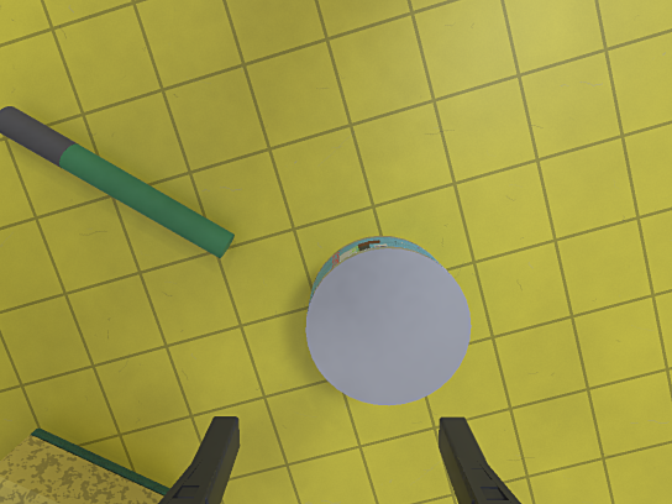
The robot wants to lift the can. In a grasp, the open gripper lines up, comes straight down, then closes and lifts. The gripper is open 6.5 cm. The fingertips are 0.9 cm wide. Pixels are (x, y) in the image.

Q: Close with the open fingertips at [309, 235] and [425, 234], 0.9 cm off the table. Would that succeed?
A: No
